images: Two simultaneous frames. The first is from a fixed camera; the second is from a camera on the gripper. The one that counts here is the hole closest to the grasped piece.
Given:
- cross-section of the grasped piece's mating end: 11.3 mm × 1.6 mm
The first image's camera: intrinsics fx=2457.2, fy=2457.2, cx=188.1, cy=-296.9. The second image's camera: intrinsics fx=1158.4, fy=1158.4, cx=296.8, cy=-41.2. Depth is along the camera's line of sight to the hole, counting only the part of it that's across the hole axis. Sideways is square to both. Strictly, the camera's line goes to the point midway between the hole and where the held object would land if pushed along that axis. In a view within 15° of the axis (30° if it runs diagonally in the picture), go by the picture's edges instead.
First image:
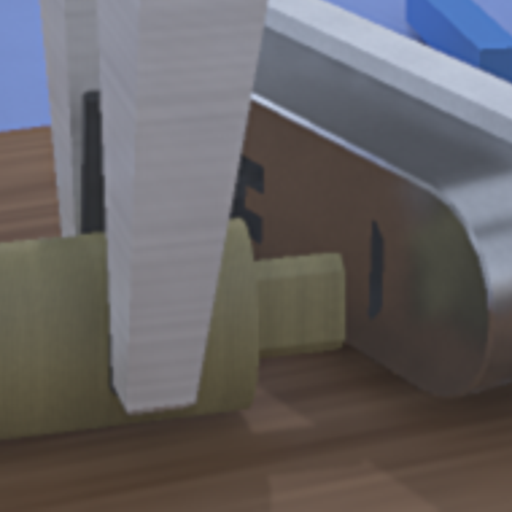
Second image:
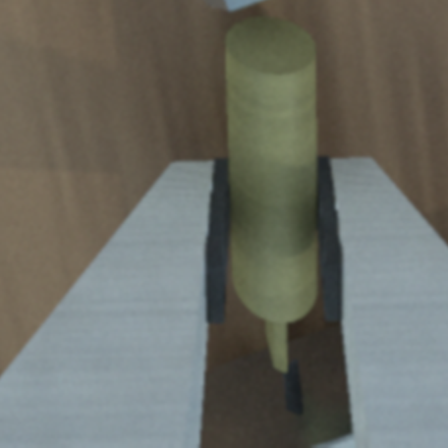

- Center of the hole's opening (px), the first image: [376, 272]
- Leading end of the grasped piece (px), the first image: [342, 302]
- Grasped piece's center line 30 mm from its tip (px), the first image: [85, 331]
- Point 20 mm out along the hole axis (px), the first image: [233, 310]
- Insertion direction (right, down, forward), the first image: [0.83, -0.09, 0.55]
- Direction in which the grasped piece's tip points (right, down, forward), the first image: [0.96, -0.04, 0.27]
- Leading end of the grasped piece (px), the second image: [275, 349]
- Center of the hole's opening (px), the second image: [292, 387]
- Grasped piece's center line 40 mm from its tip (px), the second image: [270, 92]
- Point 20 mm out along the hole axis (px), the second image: [246, 273]
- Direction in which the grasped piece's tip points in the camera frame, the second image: [0.01, 0.96, 0.29]
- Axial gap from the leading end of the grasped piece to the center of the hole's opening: 5.4 mm
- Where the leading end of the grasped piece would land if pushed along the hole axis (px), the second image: [287, 379]
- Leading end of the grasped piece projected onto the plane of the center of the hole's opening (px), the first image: [379, 292]
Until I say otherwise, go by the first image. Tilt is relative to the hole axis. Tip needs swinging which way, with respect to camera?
Away from the camera.
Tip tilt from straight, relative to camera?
16° toward the camera.
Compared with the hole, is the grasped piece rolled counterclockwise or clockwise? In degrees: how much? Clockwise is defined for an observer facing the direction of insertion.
Counterclockwise, 6°
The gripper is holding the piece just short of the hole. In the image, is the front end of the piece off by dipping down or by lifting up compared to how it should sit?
down
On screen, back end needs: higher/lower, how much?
Lower, 8°
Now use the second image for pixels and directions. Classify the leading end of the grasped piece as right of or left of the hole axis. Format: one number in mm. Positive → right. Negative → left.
-0.3
